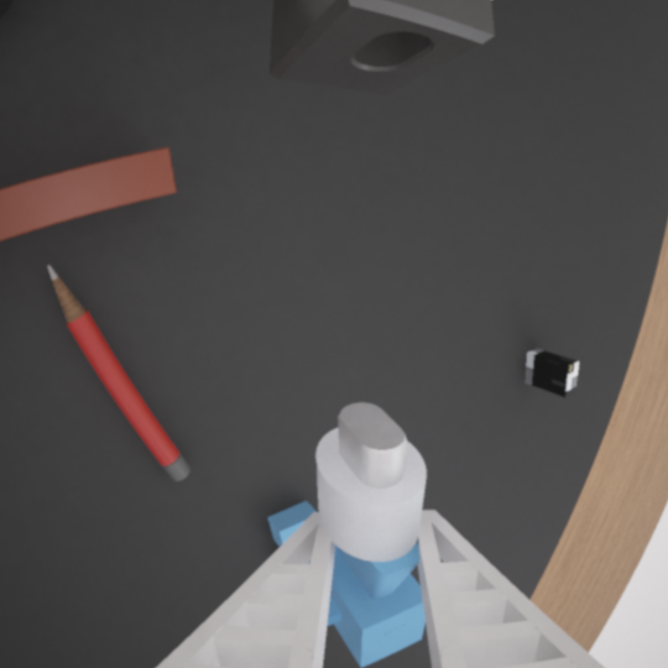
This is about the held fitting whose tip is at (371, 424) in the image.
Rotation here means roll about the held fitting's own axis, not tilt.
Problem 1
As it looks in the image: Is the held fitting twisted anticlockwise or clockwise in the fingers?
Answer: Anticlockwise
